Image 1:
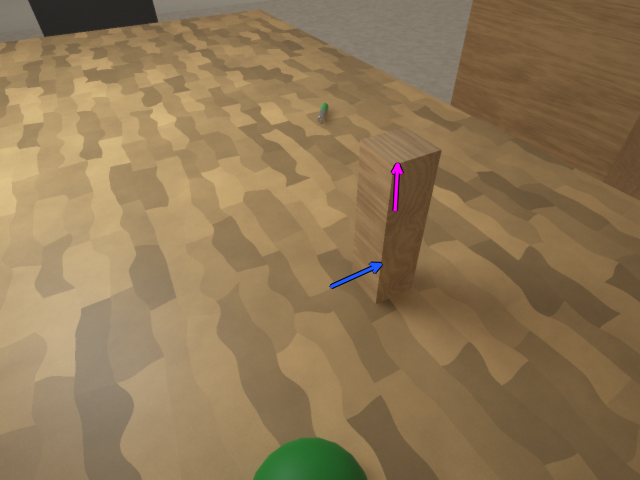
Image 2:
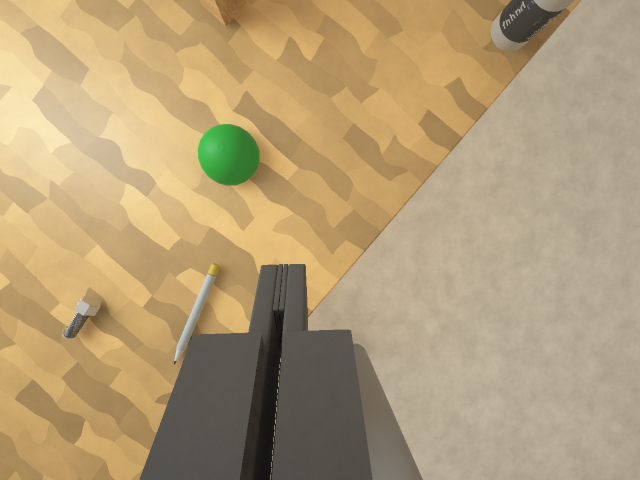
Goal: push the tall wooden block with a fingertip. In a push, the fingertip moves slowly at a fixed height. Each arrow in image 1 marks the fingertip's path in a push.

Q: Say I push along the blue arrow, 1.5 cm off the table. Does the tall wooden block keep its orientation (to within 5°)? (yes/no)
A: no
